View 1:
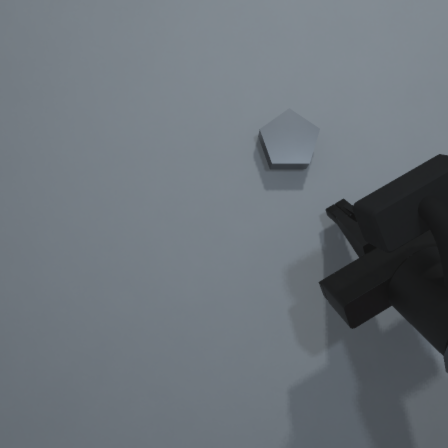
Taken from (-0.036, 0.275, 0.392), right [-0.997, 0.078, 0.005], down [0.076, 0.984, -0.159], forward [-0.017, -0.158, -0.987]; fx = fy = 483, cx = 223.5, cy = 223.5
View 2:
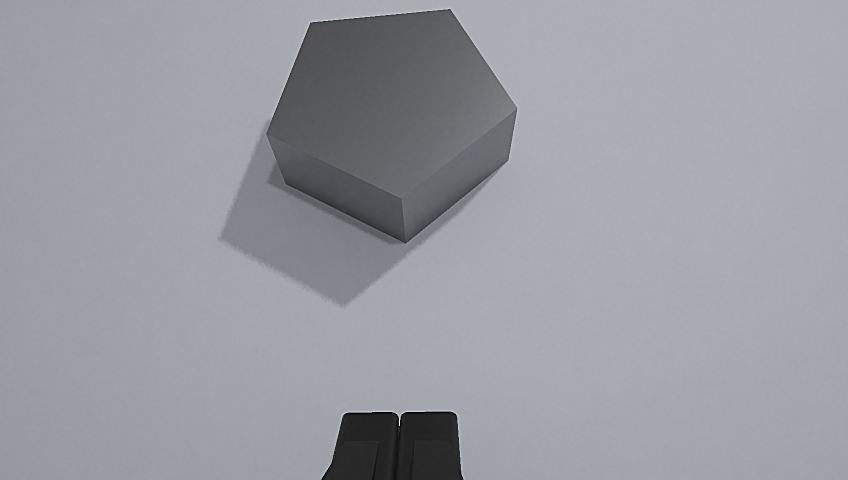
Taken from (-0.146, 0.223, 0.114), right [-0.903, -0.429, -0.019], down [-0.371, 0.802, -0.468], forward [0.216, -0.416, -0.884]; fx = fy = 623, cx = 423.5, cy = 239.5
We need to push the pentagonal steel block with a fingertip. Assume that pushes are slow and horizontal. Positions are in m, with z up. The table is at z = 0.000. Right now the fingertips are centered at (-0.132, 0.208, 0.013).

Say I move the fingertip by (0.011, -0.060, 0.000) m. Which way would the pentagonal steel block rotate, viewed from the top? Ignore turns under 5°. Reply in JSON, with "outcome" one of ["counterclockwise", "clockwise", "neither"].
{"outcome": "counterclockwise"}
